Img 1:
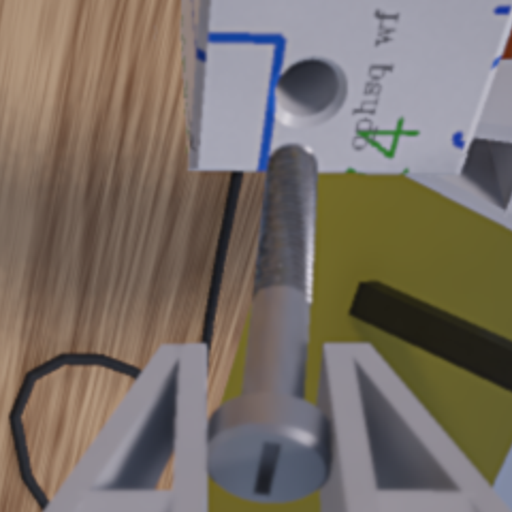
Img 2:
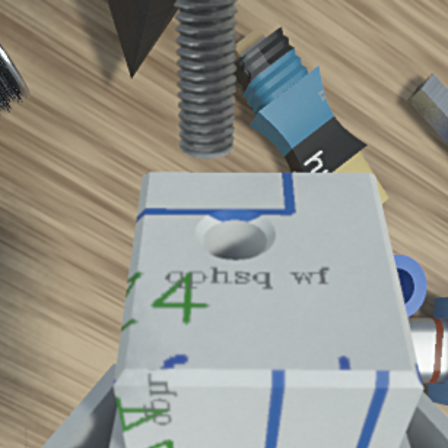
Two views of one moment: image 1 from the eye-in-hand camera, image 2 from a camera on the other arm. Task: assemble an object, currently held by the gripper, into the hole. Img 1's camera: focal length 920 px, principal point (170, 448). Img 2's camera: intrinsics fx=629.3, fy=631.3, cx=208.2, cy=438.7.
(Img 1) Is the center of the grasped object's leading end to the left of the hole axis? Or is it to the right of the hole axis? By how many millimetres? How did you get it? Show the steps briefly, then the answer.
Tip at (292, 163), hole at (307, 93)
Gap along the axis ≈ 7.6 mm
Pushed straight in, it lands at (284, 117)
Its miss has a component of 27.0 px to the left
Scale that way ≈ 10.17 px/mm
Offset = 27.0 / 10.17 = 2.7 mm
=> left, 2.7 mm

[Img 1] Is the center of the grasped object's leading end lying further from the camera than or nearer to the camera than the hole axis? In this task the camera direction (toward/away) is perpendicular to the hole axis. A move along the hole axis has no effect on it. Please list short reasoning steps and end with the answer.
Img 1: tip at (292, 163), hole at (307, 93)
Img 2: tip at (206, 148), hole at (235, 233)
Let g be the gap along the axis, d the offset away from img 1's camera, and s the offset to the right in img 1
s ≈ -2.7 mm
In img 1 it looks 5.8 mm out along the axis: 0.55 g + 0.83 d + 0.02 s = 5.8
In img 2 it looks 7.2 mm out along the axis: 0.8 g - 0.19 d - 0.57 s = 7.2
Solving: g = 7.6 mm, d = 2.0 mm
=> further

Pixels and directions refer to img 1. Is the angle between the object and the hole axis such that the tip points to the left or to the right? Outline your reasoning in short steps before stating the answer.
Tip at (292, 163)
30 mm back along its center line: (272, 398)
If it were straight, that would be at (332, 403)
The difference has a component of 57.5 px to the left
At about 13.07 px/mm, that's 57.5 / 13.07 = 4.4 mm
Its rear end leans asin(4.4 / 30) = 8° that way, so its tip points to the right
=> right

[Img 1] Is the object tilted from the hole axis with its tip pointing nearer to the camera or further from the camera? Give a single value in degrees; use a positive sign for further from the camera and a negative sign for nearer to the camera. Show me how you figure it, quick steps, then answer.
If it were straight, the object would be seen about 37° from end-on
It's seen about 35° from end-on
Its rear end leans 37 - 35 = 2° nearer to the camera, so its tip points further from the camera
=> 2
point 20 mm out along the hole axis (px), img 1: (334, 225)
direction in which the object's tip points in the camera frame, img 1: [0.13, -0.79, 0.60]
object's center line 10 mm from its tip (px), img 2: (206, 16)
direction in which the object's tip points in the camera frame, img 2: [0.00, 0.69, 0.72]
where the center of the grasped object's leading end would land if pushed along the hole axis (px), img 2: (207, 221)
